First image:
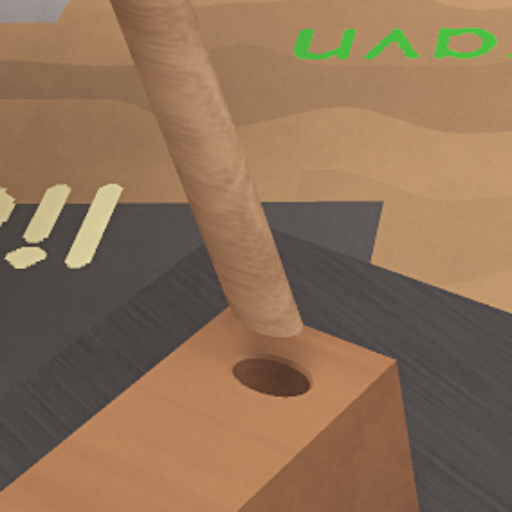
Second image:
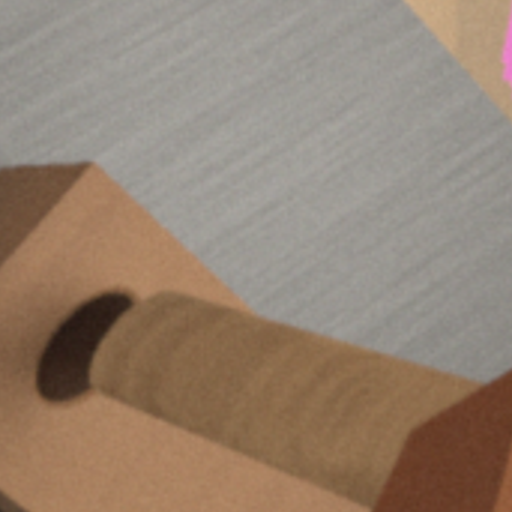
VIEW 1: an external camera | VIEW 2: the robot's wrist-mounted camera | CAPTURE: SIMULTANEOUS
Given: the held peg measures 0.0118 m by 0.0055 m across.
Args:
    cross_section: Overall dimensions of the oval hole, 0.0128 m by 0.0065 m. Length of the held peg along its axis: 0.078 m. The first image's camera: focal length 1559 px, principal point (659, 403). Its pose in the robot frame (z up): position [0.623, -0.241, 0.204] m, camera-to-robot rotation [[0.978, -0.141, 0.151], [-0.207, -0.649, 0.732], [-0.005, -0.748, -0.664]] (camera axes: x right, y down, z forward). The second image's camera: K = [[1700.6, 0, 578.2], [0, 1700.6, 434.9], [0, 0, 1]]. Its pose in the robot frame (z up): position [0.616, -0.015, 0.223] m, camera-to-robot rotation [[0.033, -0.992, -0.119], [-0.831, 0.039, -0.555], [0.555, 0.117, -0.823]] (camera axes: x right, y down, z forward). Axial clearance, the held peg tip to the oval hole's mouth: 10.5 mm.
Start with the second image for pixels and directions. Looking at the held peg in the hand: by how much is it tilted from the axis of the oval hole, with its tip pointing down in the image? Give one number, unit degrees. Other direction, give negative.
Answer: -4

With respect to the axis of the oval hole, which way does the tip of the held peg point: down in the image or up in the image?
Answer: up

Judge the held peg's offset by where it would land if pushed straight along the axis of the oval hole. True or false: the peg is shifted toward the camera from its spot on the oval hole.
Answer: False

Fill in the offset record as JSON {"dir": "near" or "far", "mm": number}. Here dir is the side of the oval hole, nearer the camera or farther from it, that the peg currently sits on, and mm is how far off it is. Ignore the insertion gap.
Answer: {"dir": "far", "mm": 0.7}

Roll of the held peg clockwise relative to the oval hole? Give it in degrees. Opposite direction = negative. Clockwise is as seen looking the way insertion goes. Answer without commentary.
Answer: 2

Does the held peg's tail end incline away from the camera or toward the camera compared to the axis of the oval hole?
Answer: away

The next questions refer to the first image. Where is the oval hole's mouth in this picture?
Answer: (270, 374)

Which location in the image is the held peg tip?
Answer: (267, 319)

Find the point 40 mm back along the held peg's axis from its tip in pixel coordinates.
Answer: (178, 78)

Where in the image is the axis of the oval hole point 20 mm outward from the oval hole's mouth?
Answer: (244, 259)

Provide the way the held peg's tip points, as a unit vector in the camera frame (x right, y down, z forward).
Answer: [0.07, 0.66, 0.75]

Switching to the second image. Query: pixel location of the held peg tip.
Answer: (136, 341)

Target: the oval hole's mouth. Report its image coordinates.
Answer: (88, 347)

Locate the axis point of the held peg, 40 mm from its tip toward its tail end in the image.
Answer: (378, 428)

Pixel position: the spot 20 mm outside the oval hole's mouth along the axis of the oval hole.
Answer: (162, 364)

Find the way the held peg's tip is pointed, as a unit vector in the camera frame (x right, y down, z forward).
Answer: [-0.63, -0.20, 0.75]

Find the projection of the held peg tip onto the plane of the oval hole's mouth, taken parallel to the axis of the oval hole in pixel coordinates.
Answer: (99, 333)

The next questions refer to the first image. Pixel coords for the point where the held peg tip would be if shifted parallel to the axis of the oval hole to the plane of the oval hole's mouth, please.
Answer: (280, 378)
